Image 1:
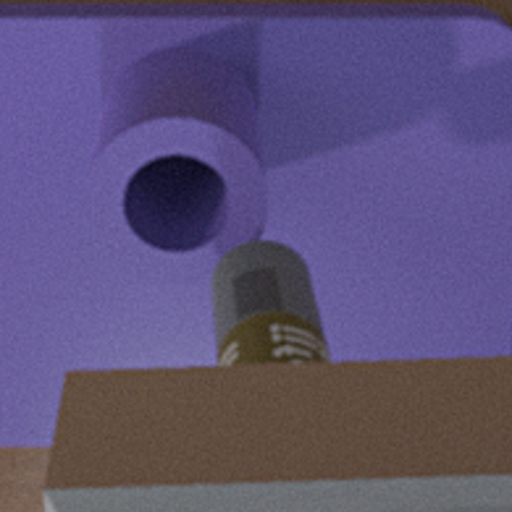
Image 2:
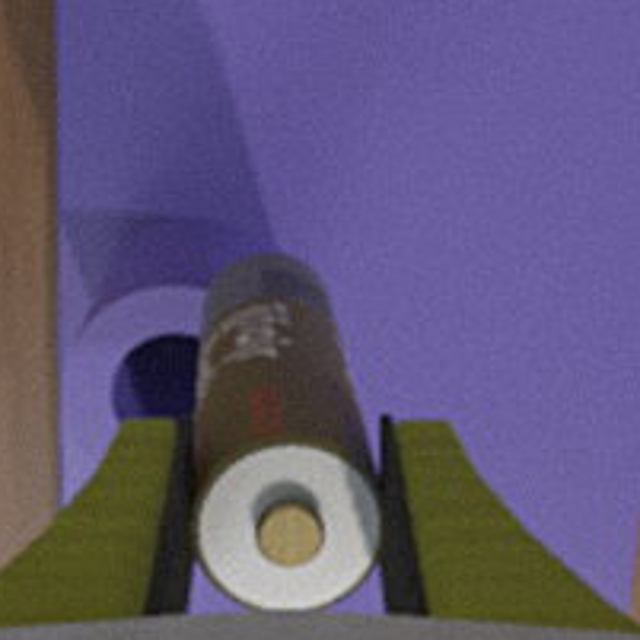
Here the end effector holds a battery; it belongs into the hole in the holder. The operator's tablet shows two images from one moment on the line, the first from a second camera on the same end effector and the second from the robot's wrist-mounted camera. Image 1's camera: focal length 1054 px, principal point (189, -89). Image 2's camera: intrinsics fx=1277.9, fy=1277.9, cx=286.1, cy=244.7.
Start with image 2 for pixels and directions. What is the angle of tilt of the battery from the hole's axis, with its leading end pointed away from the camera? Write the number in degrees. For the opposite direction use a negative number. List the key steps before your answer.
If it were straight, the battery would be seen about 20° from end-on
It's seen about 18° from end-on
Its rear end leans 20 - 18 = 2° toward the camera, so its leading end points away from the camera
Final answer: +2

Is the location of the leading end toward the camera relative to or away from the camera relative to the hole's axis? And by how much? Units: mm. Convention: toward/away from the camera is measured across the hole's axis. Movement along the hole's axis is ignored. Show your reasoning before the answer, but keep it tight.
Image 2: leading end at (267, 314), hole at (178, 395)
Image 1: leading end at (260, 282), hole at (176, 204)
Let g be the gap along the axis, d the offset away from image 2's camera, and s the offset to the right in image 2
s ≈ 8.8 mm
In image 2 it looks -10.6 mm out along the axis: 0.41 g + 0.91 d - 0.07 s = -10.6
In image 1 it looks 10.5 mm out along the axis: 0.47 g - 0.06 d + 0.88 s = 10.5
Solving: g = 4.2 mm, d = -12.9 mm
Final answer: 12.9 mm toward
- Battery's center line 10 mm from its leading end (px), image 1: (268, 327)
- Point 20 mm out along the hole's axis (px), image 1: (174, 282)
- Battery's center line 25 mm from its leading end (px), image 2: (276, 399)
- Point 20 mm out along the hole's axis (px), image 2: (161, 476)
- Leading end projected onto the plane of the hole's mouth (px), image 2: (268, 301)
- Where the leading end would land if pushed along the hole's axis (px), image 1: (258, 266)
